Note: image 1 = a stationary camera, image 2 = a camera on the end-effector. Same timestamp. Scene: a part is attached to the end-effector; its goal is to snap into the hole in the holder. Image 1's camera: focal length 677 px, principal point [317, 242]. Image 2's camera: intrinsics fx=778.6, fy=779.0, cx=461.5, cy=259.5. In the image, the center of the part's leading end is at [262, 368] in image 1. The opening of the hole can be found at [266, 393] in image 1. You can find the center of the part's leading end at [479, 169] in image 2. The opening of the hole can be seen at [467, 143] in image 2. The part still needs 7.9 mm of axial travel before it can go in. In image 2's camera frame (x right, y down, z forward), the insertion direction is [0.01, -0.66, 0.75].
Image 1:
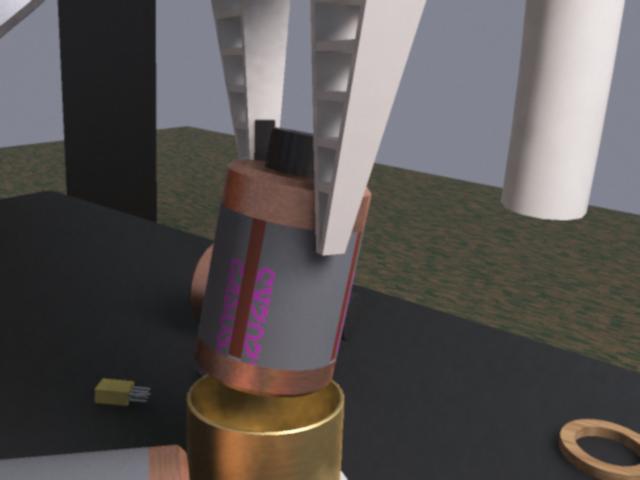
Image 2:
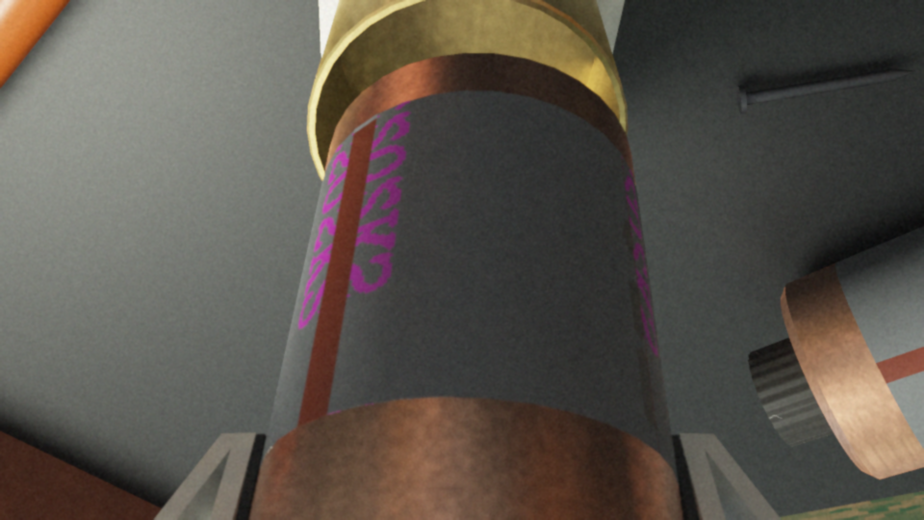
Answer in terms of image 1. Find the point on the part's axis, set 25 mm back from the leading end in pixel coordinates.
[277, 295]
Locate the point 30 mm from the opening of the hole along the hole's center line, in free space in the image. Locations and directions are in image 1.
[267, 305]
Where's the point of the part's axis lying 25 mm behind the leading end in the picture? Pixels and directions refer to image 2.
[474, 302]
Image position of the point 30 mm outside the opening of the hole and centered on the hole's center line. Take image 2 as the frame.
[467, 269]
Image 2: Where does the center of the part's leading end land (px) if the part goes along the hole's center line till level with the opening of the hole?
[479, 140]
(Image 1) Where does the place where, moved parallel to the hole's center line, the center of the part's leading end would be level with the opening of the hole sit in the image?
[262, 391]
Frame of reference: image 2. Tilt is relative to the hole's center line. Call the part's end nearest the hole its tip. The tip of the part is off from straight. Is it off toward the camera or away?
toward
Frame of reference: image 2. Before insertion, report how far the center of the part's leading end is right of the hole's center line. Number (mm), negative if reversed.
2
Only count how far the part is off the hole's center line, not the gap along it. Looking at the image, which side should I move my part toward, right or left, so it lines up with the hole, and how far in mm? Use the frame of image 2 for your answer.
Left, 2 mm
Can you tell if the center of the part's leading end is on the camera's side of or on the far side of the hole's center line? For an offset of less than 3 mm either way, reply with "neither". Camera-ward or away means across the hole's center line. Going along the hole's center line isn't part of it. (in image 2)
neither
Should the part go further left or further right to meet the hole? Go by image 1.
right
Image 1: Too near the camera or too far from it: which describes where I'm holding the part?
Too far from it.
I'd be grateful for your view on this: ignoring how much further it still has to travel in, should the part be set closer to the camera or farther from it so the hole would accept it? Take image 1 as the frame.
closer
